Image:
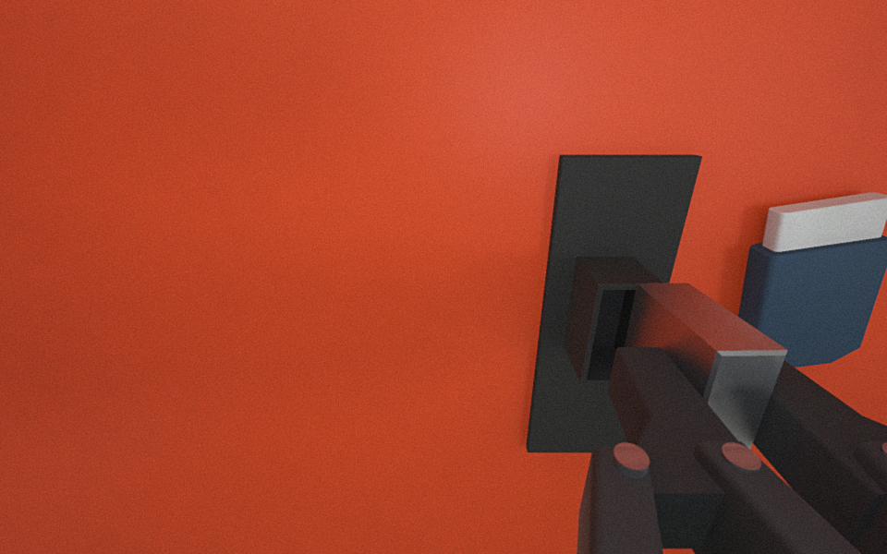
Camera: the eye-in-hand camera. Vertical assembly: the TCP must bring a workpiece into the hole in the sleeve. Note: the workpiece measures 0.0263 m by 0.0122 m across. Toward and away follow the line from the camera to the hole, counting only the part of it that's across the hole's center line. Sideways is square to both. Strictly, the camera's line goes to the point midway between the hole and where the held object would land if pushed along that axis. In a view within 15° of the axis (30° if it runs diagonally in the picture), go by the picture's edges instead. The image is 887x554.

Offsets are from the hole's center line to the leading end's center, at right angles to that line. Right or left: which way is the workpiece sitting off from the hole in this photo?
right
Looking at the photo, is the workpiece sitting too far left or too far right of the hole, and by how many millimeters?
Too far right, 7 mm
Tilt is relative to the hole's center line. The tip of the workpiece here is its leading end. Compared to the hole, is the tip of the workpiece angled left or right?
Left.
